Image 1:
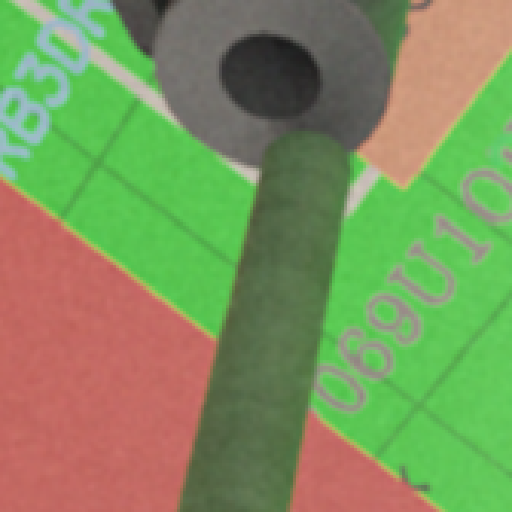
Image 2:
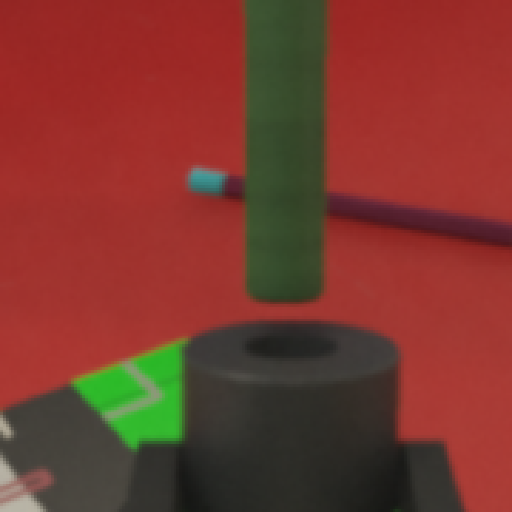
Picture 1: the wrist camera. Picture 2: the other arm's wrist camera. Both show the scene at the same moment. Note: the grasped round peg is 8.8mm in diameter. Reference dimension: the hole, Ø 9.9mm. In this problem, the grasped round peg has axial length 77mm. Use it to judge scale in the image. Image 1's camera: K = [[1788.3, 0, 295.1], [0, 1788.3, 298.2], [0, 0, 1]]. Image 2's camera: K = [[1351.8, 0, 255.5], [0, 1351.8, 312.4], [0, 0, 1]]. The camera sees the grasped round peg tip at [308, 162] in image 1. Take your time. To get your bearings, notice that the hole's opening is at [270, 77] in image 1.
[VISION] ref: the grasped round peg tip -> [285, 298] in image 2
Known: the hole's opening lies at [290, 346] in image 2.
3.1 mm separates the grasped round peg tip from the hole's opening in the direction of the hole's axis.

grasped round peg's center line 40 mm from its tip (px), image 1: [239, 483]
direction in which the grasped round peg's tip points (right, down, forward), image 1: [0.14, -0.69, 0.71]
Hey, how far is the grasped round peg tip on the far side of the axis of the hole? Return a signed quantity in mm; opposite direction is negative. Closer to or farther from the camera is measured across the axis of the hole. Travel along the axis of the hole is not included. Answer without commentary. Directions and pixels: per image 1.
6.0
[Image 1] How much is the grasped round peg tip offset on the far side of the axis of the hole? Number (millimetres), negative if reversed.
6.0
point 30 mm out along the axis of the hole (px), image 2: [292, 49]
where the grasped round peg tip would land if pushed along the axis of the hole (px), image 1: [314, 143]
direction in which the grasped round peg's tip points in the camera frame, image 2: [0.00, 0.98, 0.20]
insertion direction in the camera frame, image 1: [0.17, -0.65, 0.74]
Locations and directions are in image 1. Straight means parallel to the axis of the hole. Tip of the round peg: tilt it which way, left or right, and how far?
2° to the right
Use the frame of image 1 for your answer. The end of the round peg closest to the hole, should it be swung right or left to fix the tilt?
It should be swung right.
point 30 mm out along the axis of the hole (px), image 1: [204, 282]
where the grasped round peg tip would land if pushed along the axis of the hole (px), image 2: [284, 325]
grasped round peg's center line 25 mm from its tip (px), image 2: [285, 63]
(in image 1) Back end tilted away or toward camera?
away
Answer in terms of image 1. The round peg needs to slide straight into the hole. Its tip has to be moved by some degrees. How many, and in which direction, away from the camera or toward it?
2 degrees, away from the camera.
